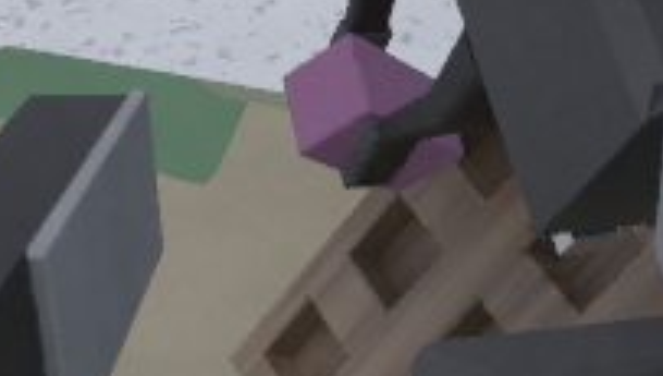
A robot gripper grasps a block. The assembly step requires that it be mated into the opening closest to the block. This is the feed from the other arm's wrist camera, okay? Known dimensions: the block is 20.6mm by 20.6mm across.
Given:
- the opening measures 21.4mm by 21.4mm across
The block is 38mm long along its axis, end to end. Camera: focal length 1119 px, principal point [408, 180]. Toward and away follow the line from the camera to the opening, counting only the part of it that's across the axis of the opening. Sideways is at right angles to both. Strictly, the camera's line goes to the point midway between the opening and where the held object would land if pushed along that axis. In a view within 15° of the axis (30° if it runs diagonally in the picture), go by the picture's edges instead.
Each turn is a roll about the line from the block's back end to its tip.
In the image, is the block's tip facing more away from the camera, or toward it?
Away
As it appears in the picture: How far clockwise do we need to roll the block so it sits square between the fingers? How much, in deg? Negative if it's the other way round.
0
